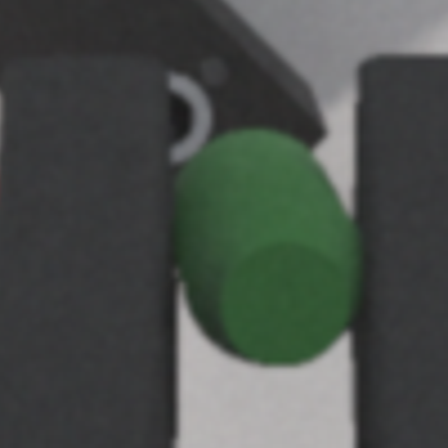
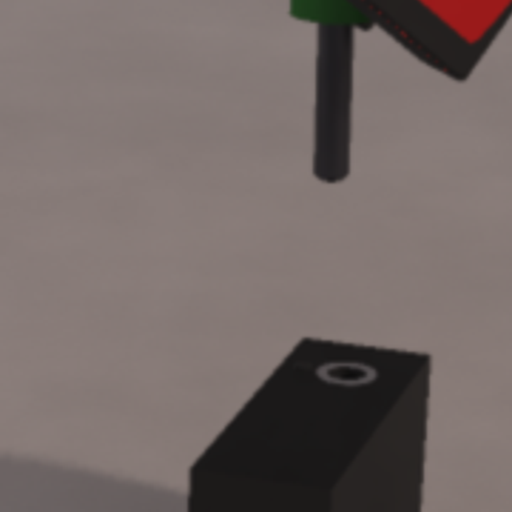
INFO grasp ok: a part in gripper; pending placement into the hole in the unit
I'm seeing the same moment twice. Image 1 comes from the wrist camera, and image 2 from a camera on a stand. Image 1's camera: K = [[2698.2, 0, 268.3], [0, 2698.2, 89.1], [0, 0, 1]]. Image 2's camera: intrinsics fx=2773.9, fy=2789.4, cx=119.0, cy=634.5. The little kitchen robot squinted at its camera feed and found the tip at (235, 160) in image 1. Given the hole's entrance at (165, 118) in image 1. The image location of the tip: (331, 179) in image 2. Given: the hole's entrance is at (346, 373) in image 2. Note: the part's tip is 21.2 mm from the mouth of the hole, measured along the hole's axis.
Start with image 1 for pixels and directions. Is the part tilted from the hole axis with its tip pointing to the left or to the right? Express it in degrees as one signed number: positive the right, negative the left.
-2

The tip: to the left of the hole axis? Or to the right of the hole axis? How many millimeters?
4 mm right

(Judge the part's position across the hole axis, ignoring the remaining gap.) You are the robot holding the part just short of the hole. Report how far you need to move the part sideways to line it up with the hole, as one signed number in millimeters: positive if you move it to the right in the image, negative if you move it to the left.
-4 mm

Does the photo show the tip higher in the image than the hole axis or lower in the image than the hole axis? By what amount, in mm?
1 mm higher
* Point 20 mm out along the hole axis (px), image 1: (167, 166)
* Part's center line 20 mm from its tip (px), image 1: (255, 219)
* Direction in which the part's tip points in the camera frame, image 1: [-0.07, -0.15, 0.99]
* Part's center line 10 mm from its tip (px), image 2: (333, 88)
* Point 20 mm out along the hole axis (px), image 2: (355, 200)
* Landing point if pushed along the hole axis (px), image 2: (322, 361)
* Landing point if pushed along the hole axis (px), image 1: (225, 110)

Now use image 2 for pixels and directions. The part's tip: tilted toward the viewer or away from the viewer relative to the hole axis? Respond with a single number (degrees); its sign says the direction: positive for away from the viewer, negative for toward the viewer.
-1
